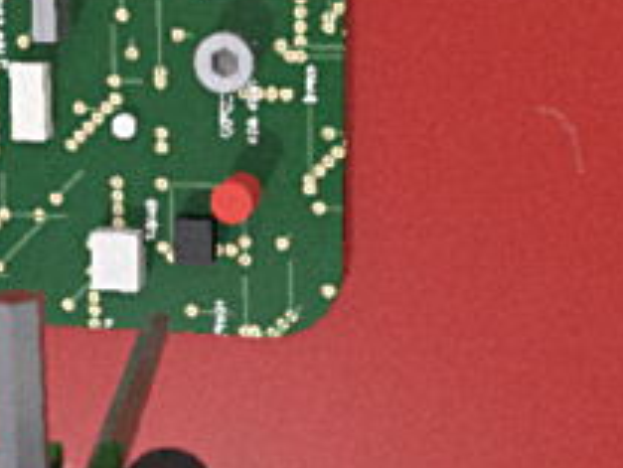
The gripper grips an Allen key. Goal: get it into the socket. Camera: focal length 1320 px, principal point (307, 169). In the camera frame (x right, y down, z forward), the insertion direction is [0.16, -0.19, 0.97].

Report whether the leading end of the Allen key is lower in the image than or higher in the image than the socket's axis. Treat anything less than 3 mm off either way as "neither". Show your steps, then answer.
Tip at (157, 322), socket at (223, 63)
Gap along the axis ≈ 34.8 mm
Pushed straight in, it lands at (228, 245)
Its miss has a component of 181.9 px down in the image
Scale that way ≈ 7.42 px/mm
Offset = 181.9 / 7.42 = 24.5 mm
Answer: lower
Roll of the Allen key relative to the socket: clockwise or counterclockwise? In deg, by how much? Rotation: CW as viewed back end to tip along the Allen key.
Can't tell exactly from this view: somewhere between 14° clockwise and 16° counterclockwise. I'd look again from closer, or from another side.
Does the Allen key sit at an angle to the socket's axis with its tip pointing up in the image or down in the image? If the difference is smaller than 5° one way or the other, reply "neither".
neither
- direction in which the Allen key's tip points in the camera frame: [0.00, -0.20, 0.98]
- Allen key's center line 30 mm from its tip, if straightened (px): (63, 425)
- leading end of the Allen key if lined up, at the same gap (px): (149, 98)
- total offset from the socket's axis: 24.5 mm
